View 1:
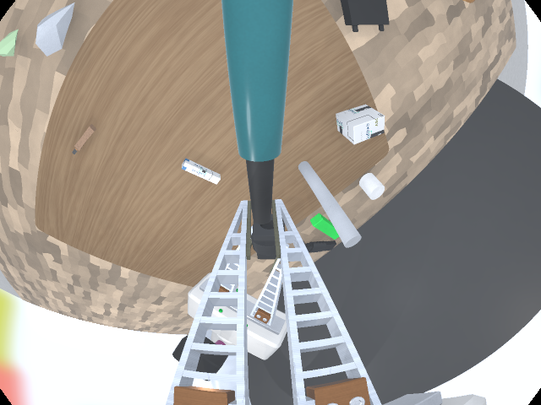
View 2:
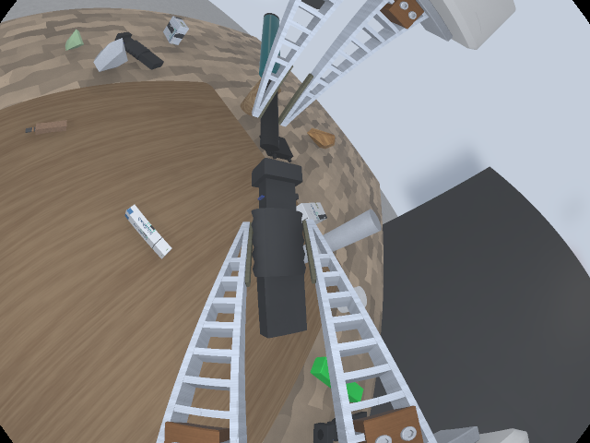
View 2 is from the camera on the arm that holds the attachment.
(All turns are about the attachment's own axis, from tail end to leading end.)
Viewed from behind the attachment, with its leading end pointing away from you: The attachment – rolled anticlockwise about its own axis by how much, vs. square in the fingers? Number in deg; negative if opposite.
-29
